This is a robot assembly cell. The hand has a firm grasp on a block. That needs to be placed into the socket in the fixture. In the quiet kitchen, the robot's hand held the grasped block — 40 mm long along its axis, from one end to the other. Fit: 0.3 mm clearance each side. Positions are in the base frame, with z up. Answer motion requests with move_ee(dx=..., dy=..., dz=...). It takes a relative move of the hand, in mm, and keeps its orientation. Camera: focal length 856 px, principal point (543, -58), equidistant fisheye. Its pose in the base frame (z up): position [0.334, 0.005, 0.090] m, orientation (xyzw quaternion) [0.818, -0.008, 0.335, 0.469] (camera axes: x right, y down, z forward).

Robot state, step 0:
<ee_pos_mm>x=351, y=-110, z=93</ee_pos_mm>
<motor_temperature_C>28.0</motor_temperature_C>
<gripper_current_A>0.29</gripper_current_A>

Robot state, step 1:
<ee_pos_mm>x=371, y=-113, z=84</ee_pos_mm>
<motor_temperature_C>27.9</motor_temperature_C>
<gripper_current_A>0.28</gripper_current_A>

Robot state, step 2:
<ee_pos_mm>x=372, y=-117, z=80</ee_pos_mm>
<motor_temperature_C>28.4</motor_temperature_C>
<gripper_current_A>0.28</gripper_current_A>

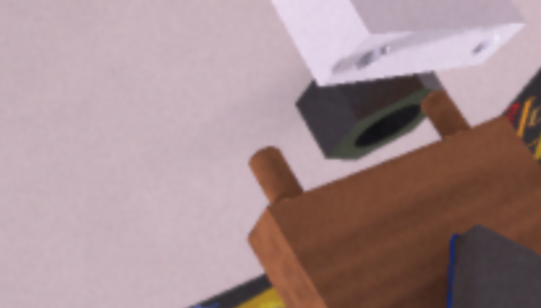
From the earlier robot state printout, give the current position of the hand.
x=372, y=-117, z=80
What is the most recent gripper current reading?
0.28 A
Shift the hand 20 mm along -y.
move_ee(dx=0, dy=-20, dz=0)
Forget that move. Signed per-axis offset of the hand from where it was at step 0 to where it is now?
x=21, y=-7, z=-13
